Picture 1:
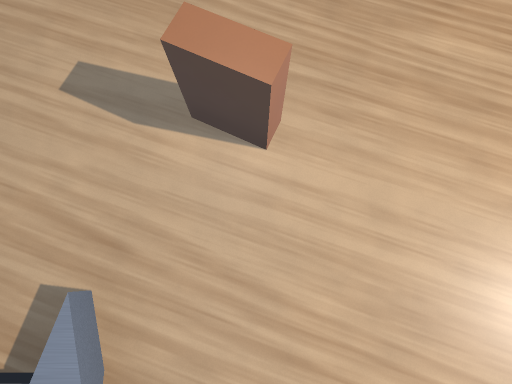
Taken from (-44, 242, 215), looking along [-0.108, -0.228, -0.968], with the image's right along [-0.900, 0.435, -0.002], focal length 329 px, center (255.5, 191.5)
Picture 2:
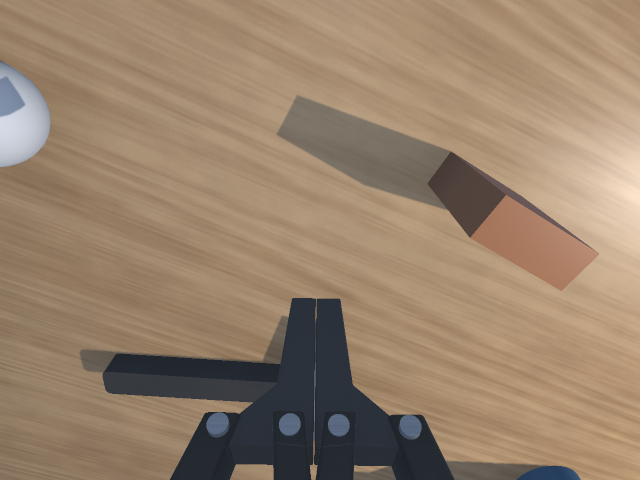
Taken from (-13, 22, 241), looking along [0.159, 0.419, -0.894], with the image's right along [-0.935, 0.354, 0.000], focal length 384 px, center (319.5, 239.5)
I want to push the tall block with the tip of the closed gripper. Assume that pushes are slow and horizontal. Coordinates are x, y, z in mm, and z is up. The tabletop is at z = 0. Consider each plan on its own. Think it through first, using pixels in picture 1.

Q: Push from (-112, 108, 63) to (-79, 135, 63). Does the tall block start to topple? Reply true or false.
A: Center of mass: (232, 88)
Path: (262, 1) to (228, 61)
The push is 63 mm up, and the edge of the base is 12 mm past the center of mass.
Tipping takes table friction over about 0.2, and most tables have more.
Answer: true

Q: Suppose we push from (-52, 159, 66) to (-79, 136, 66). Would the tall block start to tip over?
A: Center of mass: (232, 88)
Path: (199, 115) to (229, 57)
The push is 66 mm up, and the edge of the base is 12 mm past the center of mass.
Tipping takes table friction over about 0.2, and most tables have more.
Answer: Yes

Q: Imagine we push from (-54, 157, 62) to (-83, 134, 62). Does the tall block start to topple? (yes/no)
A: Center of mass: (232, 88)
Path: (202, 113) to (234, 57)
The push is 62 mm up, and the edge of the base is 12 mm past the center of mass.
Tipping takes table friction over about 0.2, and most tables have more.
Answer: yes
